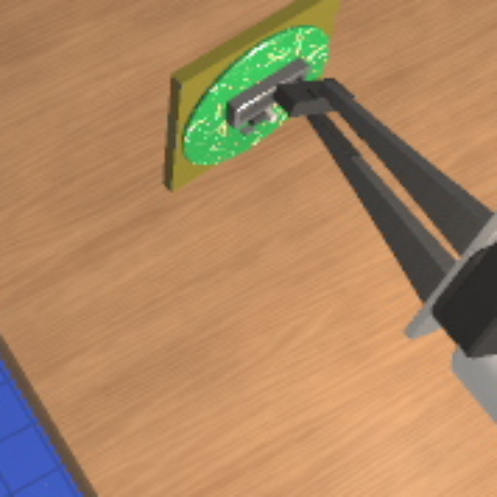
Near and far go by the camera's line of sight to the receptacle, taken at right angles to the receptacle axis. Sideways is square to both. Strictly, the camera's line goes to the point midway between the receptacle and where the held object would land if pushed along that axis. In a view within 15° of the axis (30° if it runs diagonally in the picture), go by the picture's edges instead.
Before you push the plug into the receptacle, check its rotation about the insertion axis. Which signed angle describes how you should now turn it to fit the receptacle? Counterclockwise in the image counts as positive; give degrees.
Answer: +26°
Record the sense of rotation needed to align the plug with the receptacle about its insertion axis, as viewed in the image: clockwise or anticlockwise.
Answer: anticlockwise
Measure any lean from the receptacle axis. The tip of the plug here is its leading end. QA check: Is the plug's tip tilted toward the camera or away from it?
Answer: The tip is tilted 11° away from the camera.
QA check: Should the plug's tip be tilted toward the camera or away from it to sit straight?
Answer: The tip should be tilted 11° toward the camera.
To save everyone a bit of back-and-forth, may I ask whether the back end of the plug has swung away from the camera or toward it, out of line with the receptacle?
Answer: Toward
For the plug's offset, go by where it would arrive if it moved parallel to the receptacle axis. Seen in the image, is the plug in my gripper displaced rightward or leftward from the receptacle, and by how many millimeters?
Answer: Rightward, 15 mm
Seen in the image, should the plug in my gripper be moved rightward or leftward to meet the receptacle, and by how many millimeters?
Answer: Leftward, 15 mm
